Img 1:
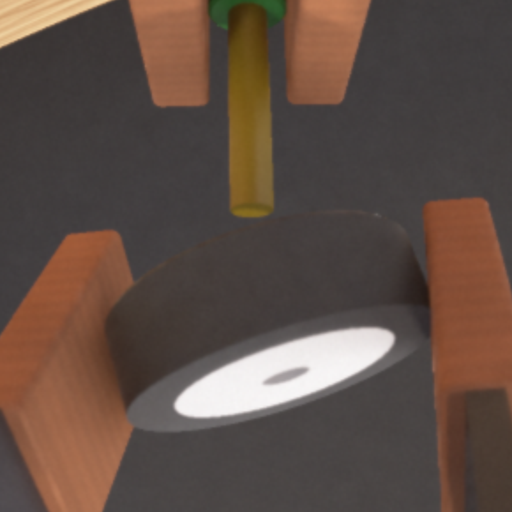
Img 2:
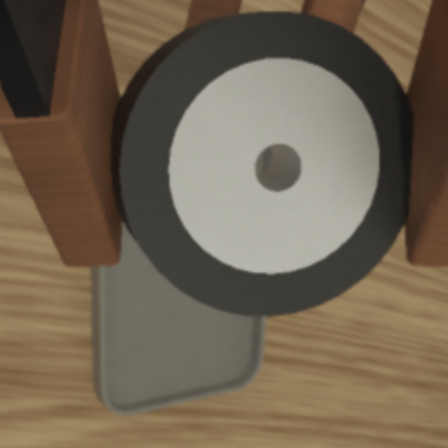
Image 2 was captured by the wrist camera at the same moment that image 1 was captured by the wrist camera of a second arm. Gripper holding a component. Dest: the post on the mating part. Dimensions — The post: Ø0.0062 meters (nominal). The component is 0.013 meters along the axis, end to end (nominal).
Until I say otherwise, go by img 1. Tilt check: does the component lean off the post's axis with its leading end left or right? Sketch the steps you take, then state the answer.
Leading end at (257, 289)
10 mm back along its center line: (278, 354)
If it were straight, that would be at (259, 359)
The difference has a component of 19.7 px right
At about 7.21 px/mm, that's 19.7 / 7.21 = 2.7 mm
Its tail end leans asin(2.7 / 10) = 16° that way, so its leading end points left
Final answer: Left
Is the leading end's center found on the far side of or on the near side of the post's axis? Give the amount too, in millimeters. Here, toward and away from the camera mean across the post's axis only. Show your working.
Leading end at (257, 289), post at (252, 210)
Gap along the axis ≈ 10.9 mm
Pushed straight on, it lands at (255, 216)
Its miss has a component of 6.7 px to the far side
Scale that way ≈ 2.29 px/mm
Offset = 6.7 / 2.29 = 2.9 mm
Final answer: Far side, 2.9 mm
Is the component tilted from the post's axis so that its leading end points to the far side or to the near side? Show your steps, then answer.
If it were straight, the component would be seen about 76° from end-on
It's seen about 70° from end-on
Its tail end leans 76 - 70 = 6° to the near side, so its leading end points to the far side
Final answer: Far side
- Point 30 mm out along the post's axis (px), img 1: (256, 422)
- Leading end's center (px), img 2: (250, 155)
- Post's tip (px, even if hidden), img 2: (250, 125)
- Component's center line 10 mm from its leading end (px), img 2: (270, 164)
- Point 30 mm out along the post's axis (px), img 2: (251, 162)
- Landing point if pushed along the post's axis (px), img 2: (250, 142)
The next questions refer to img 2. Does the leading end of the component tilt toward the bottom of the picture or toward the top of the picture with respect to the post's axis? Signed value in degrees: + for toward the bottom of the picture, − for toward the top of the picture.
+3
